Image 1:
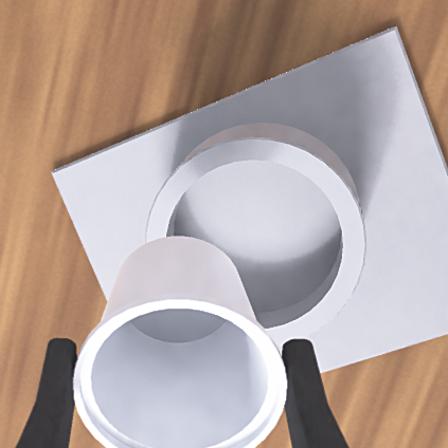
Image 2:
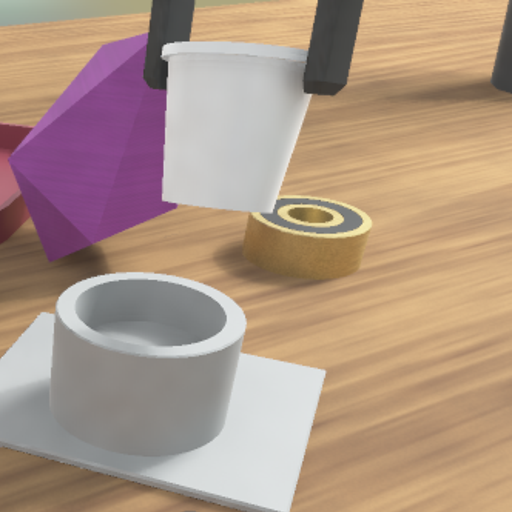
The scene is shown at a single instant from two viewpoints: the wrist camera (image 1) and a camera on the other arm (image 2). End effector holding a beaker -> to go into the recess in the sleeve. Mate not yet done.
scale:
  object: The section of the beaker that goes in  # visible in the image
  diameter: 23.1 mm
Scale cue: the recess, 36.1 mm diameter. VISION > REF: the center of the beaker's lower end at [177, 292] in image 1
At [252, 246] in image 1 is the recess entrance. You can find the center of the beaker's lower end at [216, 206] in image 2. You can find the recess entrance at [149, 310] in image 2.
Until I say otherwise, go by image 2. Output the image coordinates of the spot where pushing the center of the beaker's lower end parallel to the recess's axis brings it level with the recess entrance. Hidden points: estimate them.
[195, 324]
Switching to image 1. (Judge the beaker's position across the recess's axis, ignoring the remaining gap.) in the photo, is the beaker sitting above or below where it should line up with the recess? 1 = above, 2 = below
2
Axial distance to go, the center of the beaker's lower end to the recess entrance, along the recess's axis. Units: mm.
28.2 mm
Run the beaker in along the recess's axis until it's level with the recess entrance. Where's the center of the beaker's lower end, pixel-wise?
[195, 254]
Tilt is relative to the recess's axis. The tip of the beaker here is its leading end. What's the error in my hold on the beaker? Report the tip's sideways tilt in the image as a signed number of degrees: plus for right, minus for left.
-8°
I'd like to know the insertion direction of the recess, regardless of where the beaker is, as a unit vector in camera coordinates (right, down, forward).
[0.24, -0.27, 0.93]
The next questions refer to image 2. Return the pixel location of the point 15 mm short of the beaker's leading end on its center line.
[230, 131]
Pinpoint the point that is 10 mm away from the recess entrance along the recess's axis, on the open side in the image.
[155, 271]
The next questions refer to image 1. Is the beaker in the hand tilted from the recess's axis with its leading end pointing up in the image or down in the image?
Up
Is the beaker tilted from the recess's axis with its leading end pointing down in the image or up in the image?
Up
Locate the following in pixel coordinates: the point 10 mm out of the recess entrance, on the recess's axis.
[249, 258]
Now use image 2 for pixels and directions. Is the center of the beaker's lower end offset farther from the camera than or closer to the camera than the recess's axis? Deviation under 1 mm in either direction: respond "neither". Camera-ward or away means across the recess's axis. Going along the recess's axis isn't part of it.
Closer
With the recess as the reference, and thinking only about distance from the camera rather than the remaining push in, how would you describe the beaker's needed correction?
Further from the camera
